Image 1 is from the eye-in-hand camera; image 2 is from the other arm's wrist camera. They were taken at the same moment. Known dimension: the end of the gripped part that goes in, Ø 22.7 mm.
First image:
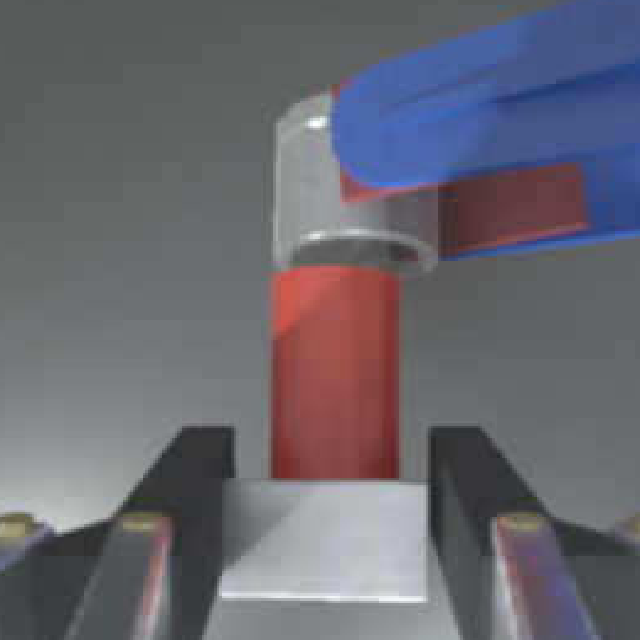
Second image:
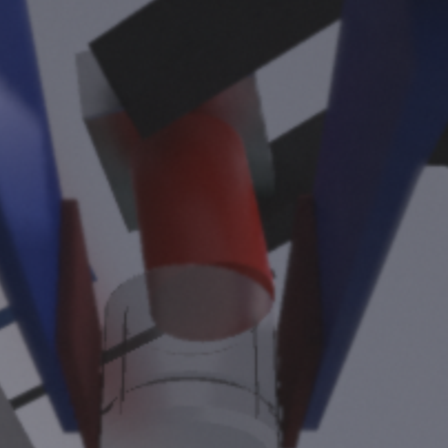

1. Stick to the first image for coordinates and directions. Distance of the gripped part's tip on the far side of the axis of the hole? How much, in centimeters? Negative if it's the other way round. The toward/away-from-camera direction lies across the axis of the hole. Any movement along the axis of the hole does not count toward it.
-0.31
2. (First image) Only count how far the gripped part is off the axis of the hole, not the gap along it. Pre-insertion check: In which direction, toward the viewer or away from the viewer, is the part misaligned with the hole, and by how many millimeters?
Toward the viewer, 3.1 mm
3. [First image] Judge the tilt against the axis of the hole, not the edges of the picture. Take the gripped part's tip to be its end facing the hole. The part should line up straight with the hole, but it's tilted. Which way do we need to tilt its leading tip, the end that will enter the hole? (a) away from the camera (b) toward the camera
a
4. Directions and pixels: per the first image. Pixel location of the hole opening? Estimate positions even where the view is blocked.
(356, 263)
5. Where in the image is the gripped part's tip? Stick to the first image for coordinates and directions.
(336, 279)
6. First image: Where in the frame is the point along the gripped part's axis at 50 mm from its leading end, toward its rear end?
(334, 564)
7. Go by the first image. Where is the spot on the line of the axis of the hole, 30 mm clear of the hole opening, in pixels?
(356, 425)
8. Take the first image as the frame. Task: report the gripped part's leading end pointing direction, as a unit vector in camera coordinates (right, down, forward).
[0.01, -0.99, 0.12]
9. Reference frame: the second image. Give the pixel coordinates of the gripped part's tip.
(212, 304)
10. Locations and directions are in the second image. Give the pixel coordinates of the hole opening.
(189, 315)
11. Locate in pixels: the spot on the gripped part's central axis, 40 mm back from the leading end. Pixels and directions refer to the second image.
(183, 143)
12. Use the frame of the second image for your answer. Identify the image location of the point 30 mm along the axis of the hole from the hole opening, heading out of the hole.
(190, 182)
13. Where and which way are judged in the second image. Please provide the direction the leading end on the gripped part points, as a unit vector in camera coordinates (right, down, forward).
[0.13, 0.87, -0.47]
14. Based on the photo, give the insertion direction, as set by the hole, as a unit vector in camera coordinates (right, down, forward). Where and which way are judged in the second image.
[-0.01, 0.90, -0.43]
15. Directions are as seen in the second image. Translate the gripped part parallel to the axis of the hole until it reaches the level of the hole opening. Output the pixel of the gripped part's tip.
(212, 323)
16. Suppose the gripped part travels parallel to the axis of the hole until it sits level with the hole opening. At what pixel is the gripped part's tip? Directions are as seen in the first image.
(336, 257)
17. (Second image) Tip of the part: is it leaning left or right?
Right.
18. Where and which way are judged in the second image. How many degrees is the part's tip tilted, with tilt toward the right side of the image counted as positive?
8°
